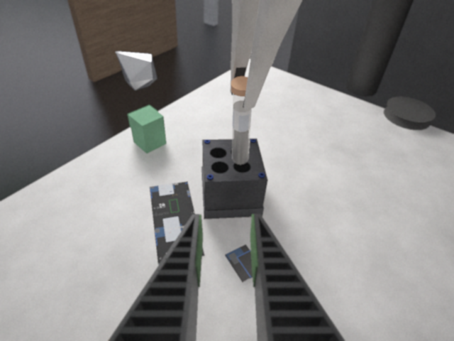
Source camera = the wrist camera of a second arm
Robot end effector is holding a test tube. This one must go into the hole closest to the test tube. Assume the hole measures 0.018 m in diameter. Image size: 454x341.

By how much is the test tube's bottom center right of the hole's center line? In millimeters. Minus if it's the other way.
-2.5

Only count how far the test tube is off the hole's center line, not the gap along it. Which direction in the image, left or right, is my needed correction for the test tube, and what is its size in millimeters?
Right, 2.5 mm

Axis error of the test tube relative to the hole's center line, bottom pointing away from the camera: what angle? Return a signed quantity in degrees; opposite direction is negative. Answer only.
5

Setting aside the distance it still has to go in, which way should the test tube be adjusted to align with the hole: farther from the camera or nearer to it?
Farther

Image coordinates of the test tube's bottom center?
[240, 158]

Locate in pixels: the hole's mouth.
[242, 166]

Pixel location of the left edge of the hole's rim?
[233, 165]

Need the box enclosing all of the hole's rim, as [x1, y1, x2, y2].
[233, 160, 250, 172]

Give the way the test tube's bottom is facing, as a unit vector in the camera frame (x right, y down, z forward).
[0.00, 0.67, 0.75]

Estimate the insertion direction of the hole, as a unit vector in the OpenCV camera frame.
[-0.05, 0.73, 0.69]

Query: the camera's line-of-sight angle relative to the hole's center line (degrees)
47 degrees

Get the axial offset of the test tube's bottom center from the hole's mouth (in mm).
14.3 mm

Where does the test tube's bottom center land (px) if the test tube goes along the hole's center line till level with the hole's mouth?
[239, 169]
